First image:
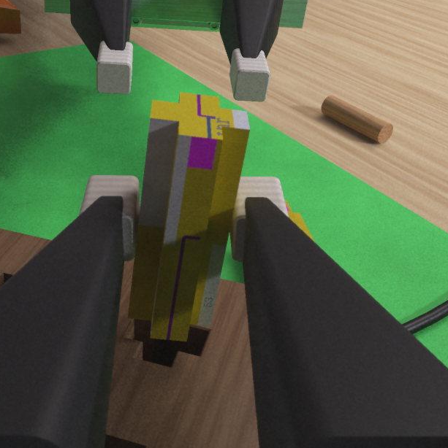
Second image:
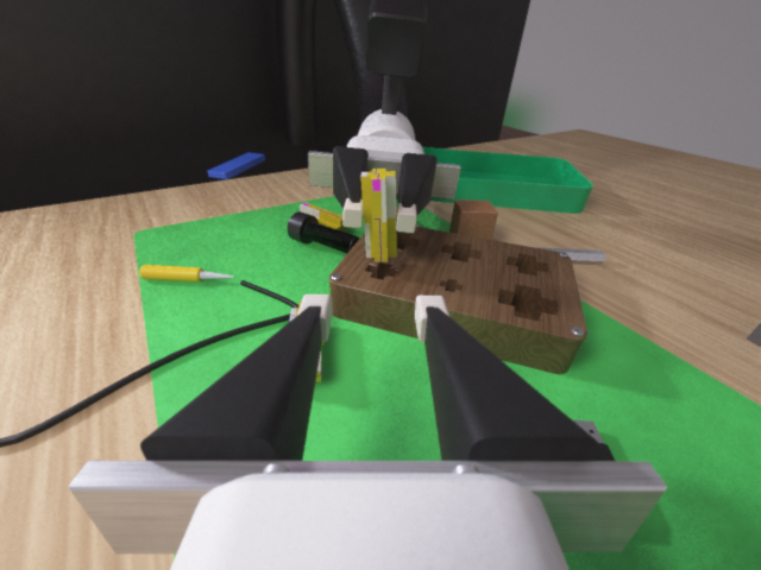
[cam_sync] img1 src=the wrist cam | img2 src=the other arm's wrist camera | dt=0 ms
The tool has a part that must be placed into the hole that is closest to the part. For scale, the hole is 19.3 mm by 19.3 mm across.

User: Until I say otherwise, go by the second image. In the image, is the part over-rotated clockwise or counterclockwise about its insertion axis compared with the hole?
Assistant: counterclockwise
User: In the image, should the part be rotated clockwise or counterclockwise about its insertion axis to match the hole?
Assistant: clockwise
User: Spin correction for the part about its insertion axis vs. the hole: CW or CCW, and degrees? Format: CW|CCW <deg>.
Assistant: CW 16.4
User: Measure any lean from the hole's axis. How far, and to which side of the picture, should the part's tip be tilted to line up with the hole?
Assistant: 4.5° to the left
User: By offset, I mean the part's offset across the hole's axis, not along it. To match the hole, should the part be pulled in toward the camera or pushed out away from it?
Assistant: Pulled in
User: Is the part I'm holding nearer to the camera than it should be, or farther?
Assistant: It's farther than it should be.
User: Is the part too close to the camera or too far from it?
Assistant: Too far
